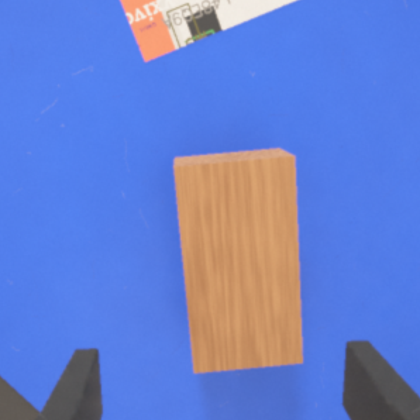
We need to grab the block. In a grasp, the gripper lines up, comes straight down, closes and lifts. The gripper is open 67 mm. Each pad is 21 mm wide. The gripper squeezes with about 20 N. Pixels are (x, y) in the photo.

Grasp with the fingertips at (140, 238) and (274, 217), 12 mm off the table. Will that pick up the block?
No.
